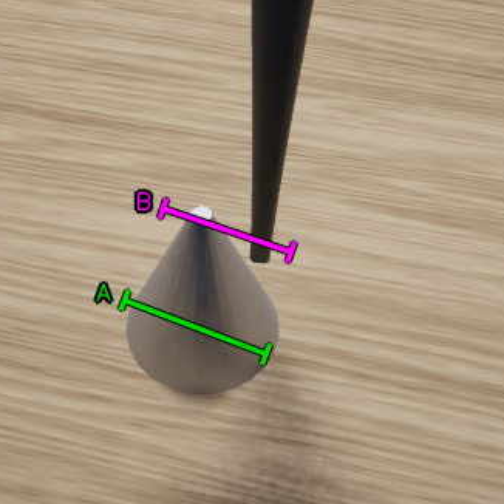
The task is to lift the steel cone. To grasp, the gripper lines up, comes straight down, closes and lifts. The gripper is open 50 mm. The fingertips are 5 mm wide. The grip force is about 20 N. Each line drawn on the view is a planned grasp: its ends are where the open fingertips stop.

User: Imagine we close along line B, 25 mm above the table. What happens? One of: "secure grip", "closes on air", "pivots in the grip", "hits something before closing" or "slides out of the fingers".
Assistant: closes on air
